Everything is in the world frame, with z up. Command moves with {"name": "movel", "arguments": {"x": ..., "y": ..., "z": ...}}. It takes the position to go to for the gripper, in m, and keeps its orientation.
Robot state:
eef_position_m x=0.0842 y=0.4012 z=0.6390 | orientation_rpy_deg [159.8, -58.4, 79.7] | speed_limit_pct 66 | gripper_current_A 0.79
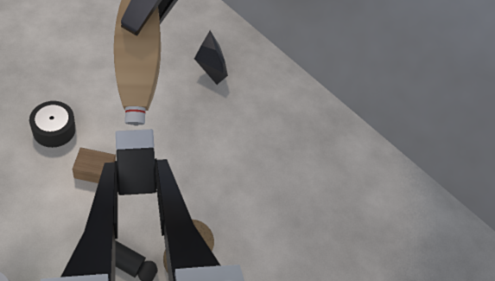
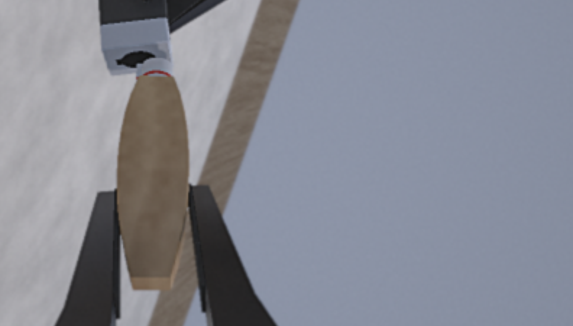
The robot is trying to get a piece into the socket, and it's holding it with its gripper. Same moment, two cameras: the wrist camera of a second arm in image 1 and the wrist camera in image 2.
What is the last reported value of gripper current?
0.79 A
